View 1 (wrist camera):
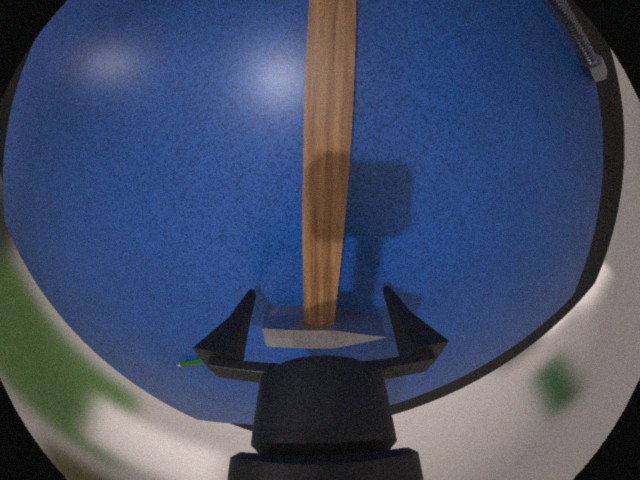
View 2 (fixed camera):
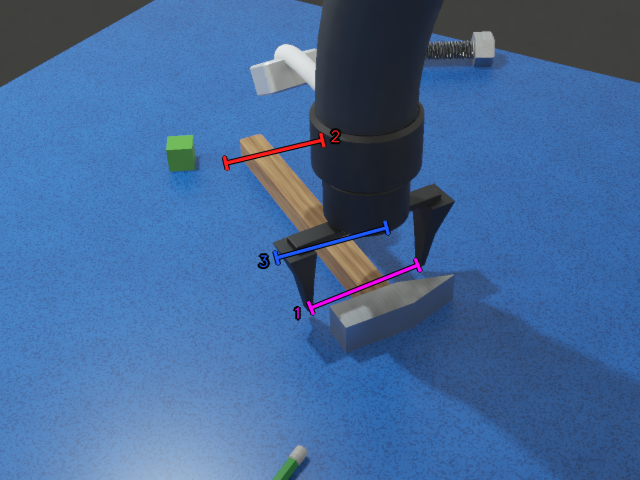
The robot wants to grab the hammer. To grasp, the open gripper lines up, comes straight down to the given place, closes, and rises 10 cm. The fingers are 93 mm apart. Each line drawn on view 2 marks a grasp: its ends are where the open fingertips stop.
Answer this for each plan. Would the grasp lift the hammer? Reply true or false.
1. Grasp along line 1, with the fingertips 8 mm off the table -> true
